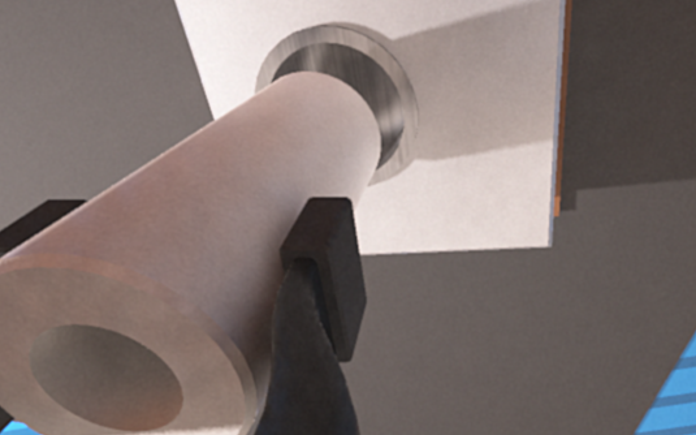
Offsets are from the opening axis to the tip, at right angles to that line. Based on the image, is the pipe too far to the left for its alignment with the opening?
Yes
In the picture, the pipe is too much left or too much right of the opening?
Too much left
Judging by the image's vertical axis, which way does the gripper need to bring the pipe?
Up
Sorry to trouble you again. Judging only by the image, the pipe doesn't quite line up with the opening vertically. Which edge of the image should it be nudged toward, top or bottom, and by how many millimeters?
Top, 2.3 mm
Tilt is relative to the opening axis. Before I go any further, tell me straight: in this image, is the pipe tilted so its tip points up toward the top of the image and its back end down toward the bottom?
No
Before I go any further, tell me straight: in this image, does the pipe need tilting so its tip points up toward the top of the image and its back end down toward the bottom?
Yes
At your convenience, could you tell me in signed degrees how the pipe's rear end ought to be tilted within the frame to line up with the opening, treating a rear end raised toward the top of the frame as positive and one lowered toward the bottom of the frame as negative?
-2°
